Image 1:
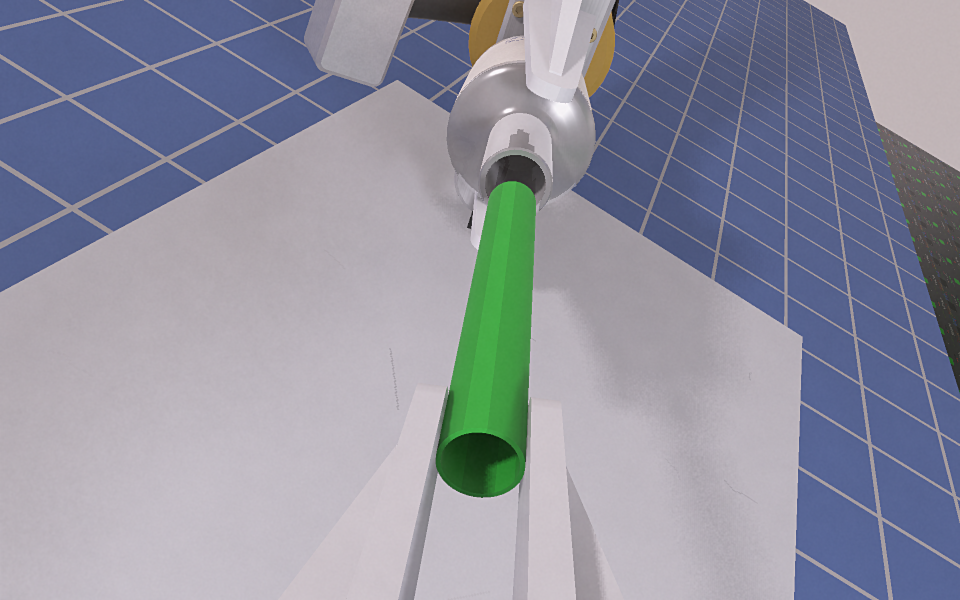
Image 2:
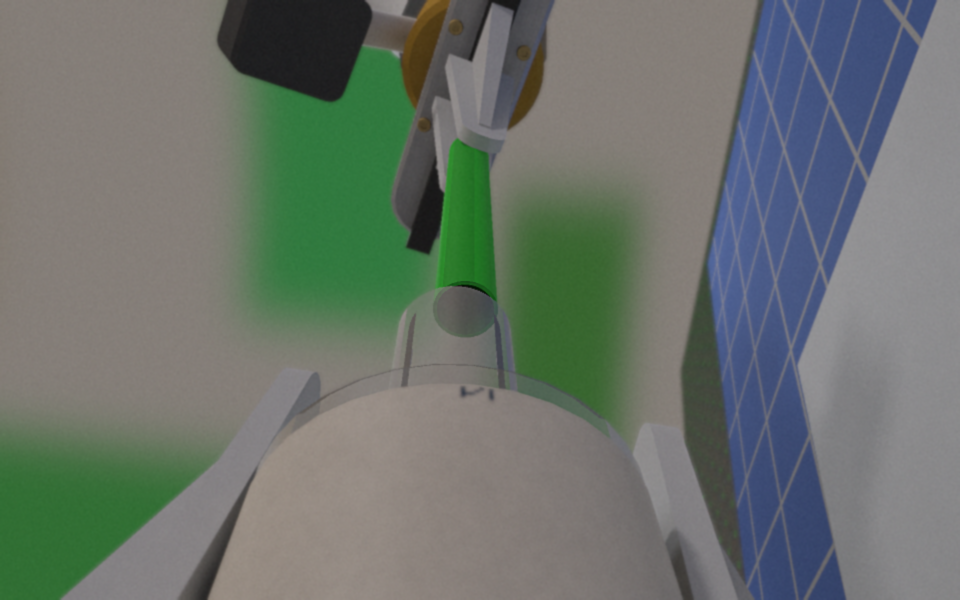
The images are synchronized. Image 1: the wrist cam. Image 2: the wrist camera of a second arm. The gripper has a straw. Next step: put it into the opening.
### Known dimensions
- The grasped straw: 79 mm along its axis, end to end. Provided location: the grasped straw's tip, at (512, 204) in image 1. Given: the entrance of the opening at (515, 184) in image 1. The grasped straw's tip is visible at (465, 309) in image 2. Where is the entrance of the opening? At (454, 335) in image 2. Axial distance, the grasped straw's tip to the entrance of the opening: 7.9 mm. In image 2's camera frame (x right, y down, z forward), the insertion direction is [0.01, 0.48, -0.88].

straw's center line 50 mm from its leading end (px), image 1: (496, 328)
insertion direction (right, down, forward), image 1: [0.09, -0.47, 0.88]
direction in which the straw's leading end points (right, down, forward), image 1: [0.09, -0.48, 0.87]
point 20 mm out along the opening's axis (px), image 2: (456, 272)
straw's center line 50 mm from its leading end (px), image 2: (467, 194)
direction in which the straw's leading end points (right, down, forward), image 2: [0.00, 0.48, -0.88]
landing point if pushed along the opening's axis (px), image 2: (465, 337)
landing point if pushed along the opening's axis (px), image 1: (513, 191)
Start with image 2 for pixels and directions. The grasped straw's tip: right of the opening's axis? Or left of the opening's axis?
right
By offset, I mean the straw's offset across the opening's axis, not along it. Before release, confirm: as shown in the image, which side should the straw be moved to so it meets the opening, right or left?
Left
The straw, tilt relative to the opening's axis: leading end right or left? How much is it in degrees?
left, 1°
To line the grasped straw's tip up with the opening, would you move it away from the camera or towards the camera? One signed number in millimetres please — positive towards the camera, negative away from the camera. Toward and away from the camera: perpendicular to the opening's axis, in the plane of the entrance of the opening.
0.3
